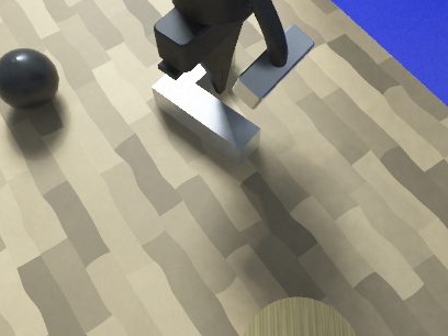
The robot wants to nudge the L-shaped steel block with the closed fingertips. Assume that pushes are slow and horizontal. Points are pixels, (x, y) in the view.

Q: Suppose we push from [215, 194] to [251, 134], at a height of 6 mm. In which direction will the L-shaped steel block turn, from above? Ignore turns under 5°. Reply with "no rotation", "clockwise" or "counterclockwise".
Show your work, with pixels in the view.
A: In the view, it goes mostly up.
The center of mass is at [205, 97]. Projected to the push's height, it's at [205, 102].
The push's line passes right of the center of mass.
Pushing up, right of the center of mass, turns it counterclockwise.
Answer: counterclockwise
